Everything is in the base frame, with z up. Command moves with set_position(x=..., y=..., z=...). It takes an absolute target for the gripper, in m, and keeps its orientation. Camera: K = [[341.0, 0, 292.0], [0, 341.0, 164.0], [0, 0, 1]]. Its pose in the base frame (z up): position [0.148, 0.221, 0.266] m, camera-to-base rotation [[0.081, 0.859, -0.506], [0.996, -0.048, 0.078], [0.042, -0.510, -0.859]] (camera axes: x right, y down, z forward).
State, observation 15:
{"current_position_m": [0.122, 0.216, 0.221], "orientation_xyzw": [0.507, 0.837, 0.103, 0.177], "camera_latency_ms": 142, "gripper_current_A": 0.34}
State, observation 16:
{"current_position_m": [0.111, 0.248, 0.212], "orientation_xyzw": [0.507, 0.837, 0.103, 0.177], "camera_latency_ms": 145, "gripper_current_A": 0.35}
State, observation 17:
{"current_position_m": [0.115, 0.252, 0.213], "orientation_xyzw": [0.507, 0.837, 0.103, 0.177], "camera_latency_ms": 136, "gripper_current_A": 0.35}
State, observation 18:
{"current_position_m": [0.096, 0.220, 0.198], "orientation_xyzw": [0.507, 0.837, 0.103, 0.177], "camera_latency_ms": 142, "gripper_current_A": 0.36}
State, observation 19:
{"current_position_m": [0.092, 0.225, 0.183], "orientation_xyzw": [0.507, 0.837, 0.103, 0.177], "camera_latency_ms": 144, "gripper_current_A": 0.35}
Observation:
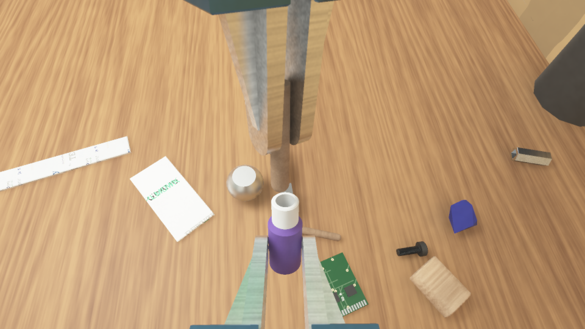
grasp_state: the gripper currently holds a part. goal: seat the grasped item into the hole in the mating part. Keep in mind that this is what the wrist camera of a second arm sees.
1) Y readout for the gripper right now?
0.225 m
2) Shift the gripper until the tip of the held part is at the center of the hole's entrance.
set_position(x=0.093, y=0.227, z=0.177)
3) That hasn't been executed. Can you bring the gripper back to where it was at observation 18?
set_position(x=0.096, y=0.220, z=0.198)
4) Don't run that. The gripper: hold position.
set_position(x=0.092, y=0.225, z=0.183)
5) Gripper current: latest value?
0.35 A
